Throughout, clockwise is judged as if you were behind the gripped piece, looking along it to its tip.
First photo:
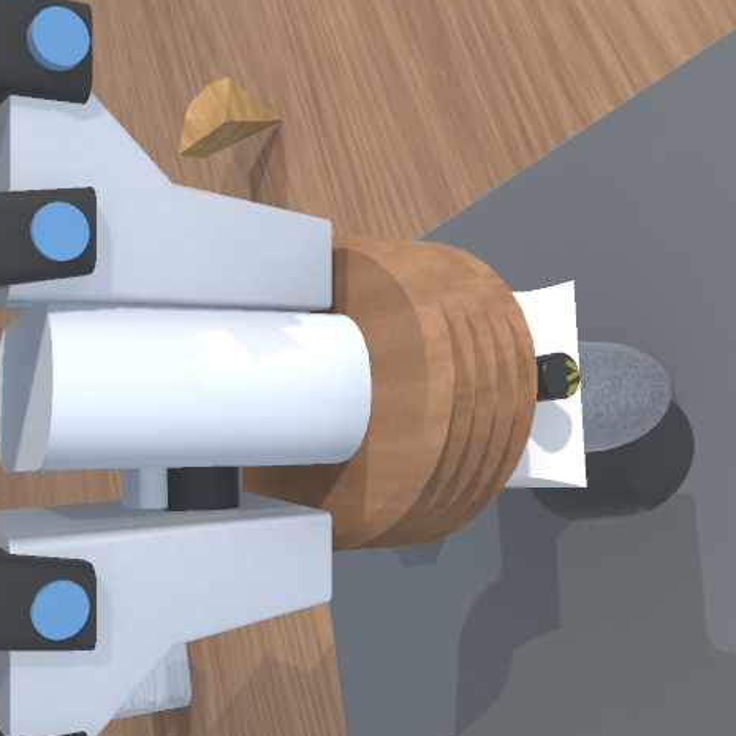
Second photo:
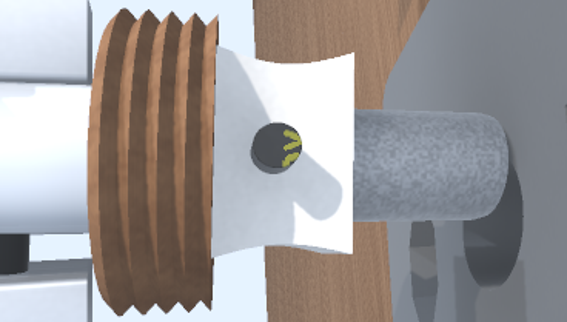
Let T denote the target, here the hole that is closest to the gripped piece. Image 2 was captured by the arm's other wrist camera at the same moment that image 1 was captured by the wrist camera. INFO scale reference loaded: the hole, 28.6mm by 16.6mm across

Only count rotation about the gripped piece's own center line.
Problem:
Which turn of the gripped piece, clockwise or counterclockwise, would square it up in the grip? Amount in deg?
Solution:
Clockwise, 6.4°
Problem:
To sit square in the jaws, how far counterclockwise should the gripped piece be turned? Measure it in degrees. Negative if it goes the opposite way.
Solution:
-6.4
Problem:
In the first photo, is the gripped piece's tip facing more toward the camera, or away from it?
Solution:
Away
